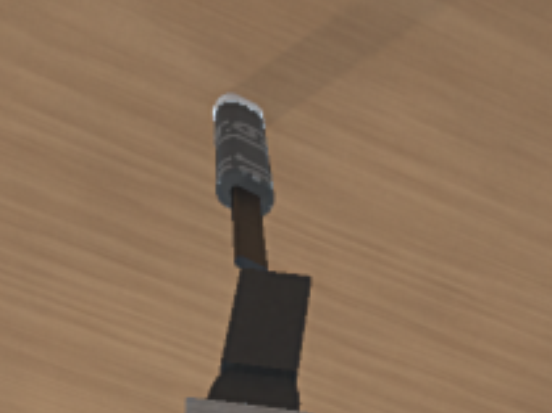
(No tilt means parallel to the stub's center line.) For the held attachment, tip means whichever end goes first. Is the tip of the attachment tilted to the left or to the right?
The tip is tilted to the right.

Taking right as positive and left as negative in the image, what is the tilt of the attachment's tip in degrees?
10.7°

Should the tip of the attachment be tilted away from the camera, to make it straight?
Yes

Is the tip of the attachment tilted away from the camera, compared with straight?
No

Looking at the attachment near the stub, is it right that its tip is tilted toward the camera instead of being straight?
Yes

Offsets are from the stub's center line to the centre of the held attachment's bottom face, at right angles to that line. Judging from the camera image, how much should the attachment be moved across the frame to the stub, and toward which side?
3 mm toward the left

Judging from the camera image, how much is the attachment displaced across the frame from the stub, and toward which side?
3 mm toward the right

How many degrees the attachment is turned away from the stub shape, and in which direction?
22.1° counterclockwise

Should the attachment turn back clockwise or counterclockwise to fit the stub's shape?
clockwise
